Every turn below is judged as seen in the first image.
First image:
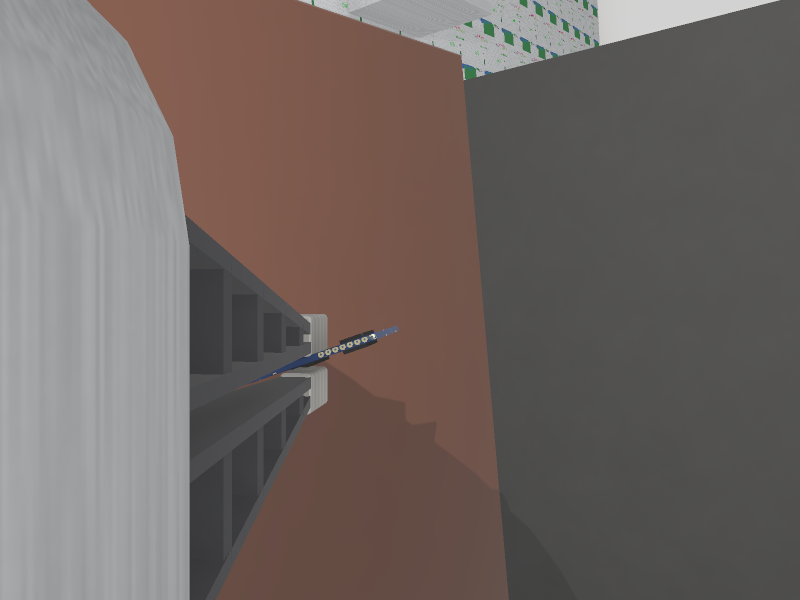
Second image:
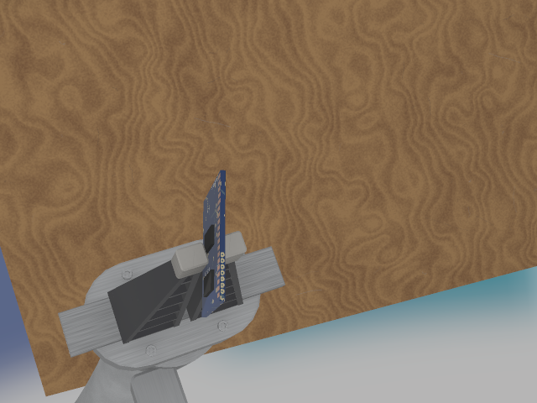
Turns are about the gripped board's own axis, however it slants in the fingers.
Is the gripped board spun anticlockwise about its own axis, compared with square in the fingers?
Yes
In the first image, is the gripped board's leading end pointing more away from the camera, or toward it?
Away
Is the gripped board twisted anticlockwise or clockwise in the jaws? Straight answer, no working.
Anticlockwise
